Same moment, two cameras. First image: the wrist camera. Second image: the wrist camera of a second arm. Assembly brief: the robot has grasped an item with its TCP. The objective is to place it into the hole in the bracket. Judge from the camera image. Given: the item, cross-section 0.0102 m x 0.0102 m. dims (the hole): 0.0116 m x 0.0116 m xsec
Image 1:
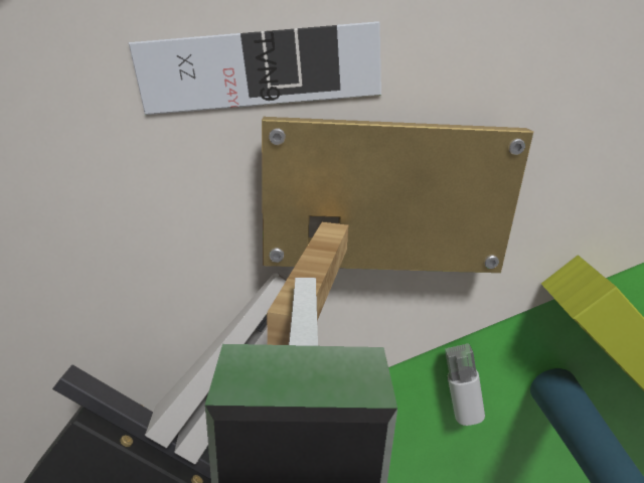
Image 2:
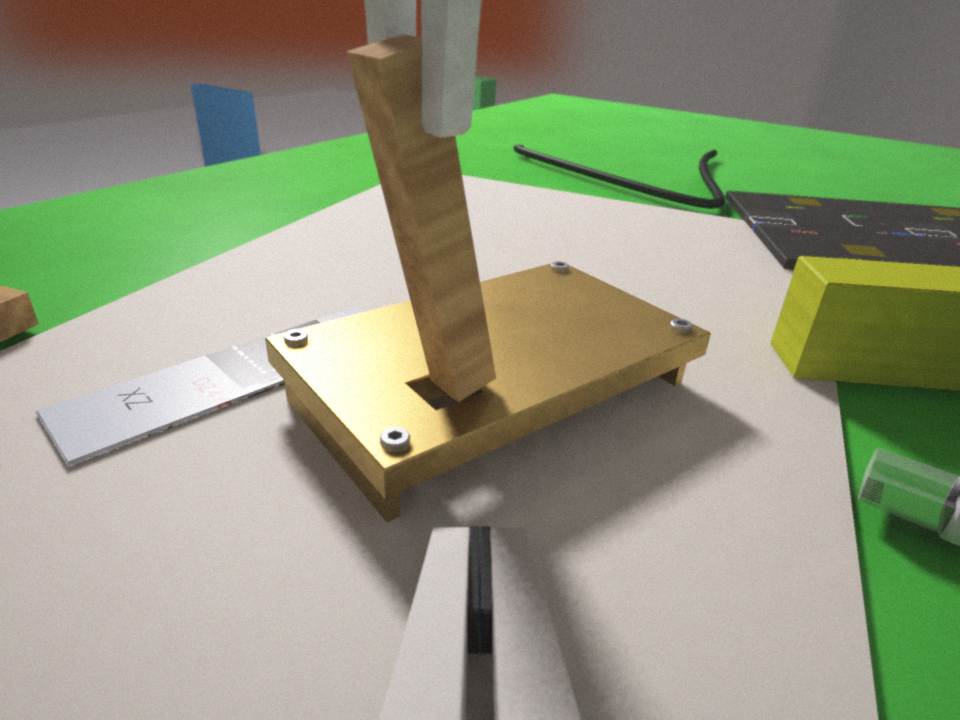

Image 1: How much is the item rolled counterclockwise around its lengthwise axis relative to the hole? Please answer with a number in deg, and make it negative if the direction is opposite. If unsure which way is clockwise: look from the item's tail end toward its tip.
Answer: 0
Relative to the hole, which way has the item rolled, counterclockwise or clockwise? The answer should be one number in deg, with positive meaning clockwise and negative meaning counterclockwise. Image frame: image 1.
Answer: 0
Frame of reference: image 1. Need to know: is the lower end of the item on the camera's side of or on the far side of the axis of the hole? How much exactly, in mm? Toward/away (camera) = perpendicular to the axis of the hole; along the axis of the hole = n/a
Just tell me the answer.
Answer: 2 mm to the far side
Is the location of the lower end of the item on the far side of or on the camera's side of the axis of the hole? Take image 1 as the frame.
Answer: far side
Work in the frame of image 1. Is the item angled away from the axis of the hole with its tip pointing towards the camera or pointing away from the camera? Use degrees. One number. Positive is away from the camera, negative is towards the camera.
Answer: 2
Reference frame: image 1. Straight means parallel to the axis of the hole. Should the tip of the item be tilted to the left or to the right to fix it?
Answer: The tip should be tilted to the left.
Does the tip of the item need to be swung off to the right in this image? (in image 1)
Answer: No.
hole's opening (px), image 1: (324, 231)
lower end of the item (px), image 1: (334, 236)
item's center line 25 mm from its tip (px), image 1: (320, 263)
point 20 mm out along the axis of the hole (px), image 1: (325, 253)
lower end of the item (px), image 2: (463, 379)
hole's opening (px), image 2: (443, 387)
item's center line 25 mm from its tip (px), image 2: (442, 279)
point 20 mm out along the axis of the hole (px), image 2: (445, 302)
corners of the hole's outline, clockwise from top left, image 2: (406, 382), (450, 367), (482, 391), (436, 409)
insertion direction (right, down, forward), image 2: [-0.05, 0.86, 0.51]
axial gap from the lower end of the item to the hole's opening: 1 mm
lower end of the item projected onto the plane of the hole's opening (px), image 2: (463, 384)
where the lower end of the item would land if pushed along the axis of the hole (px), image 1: (334, 234)
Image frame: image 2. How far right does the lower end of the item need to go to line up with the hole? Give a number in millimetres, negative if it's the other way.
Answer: -4
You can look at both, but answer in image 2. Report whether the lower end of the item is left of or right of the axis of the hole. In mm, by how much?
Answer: 4 mm right
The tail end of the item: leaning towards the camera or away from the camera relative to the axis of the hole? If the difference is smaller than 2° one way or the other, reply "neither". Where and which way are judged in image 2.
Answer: towards
